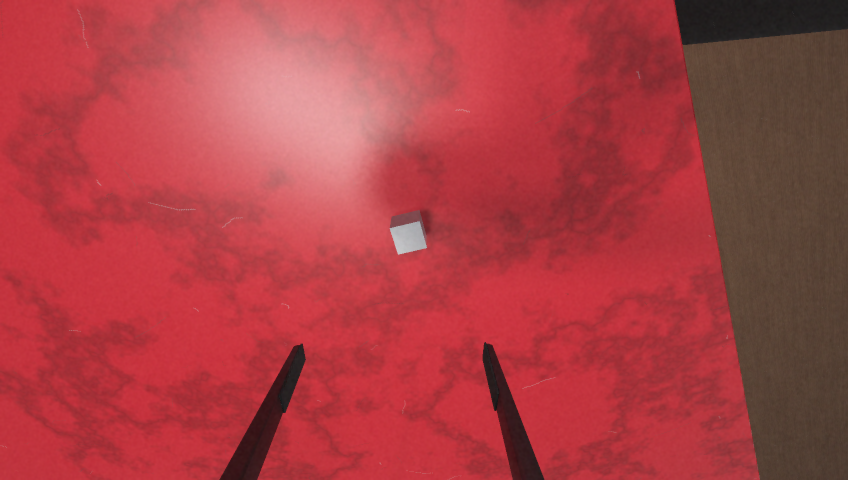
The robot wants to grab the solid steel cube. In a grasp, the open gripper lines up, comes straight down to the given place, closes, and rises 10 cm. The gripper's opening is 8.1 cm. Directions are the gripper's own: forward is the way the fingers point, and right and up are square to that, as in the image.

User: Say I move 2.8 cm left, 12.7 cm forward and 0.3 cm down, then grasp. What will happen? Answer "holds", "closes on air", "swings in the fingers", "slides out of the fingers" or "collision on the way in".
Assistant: collision on the way in

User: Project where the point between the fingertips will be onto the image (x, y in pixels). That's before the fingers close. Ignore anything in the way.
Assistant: (368, 235)

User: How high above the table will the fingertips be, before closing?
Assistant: 0.9 cm

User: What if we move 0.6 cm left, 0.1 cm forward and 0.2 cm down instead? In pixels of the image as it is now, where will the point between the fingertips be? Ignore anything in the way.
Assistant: (381, 352)
